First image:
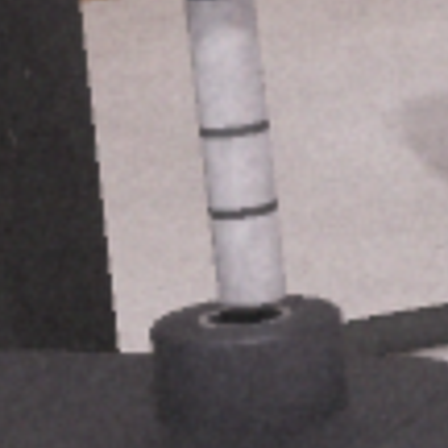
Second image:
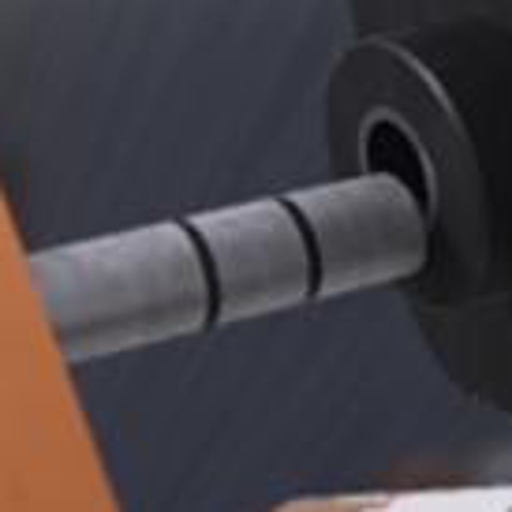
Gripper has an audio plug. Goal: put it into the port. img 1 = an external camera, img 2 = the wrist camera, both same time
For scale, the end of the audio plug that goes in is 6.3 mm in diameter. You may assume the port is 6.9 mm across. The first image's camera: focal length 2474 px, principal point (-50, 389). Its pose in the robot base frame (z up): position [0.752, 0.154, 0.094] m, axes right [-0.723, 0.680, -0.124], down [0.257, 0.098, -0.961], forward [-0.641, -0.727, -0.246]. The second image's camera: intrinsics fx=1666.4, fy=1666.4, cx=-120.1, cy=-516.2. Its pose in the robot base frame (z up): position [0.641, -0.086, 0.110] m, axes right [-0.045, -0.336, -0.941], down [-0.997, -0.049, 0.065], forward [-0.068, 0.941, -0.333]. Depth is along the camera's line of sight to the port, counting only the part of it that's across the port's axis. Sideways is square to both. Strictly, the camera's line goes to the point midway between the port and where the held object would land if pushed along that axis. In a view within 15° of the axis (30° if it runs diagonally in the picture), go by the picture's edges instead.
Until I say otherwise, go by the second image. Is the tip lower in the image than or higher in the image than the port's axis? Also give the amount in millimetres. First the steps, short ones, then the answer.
Tip at (406, 219), port at (397, 172)
Gap along the axis ≈ 0.2 mm
Pushed straight in, it lands at (409, 219)
Its miss has a component of 48.4 px down in the image
Scale that way ≈ 16.36 px/mm
Offset = 48.4 / 16.36 = 3.0 mm
=> Lower, 3.0 mm
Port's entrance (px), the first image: (244, 316)
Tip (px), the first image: (254, 306)
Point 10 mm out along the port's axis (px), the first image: (234, 210)
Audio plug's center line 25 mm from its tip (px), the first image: (223, 39)
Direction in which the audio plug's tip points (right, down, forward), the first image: [0.14, 0.96, 0.25]
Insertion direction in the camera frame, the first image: [0.12, 0.96, 0.25]
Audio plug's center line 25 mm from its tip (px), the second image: (76, 301)
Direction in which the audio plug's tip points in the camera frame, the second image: [0.94, -0.05, 0.34]
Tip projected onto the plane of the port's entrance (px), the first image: (254, 308)
